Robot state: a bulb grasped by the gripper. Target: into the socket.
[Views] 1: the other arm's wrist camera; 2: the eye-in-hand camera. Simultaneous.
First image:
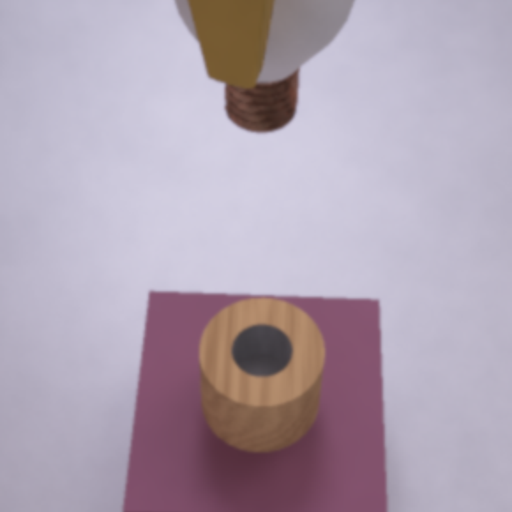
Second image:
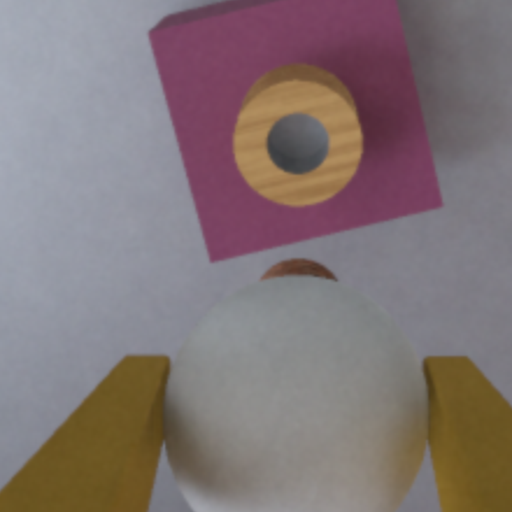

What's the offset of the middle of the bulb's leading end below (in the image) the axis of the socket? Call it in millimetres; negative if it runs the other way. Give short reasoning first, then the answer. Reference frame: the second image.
Leading end at [298, 299], socket at [297, 143]
Gap along the axis ≈ 73.3 mm
Pushed straight in, it lands at [300, 151]
Its miss has a component of 7.5 px down in the image
Scale that way ≈ 4.78 px/mm
Offset = 7.5 / 4.78 = 1.6 mm
So: 1.6
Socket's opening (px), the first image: [262, 350]
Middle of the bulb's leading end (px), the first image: [261, 108]
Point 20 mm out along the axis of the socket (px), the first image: [264, 295]
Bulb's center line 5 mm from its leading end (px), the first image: [261, 86]
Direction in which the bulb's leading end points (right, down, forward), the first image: [-0.04, 0.67, 0.74]
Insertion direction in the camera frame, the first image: [-0.04, 0.67, 0.74]
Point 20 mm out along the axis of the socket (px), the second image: [297, 171]
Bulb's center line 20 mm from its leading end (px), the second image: [297, 374]
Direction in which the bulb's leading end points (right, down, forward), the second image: [-0.03, -0.16, 0.99]
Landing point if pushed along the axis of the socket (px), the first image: [254, 350]
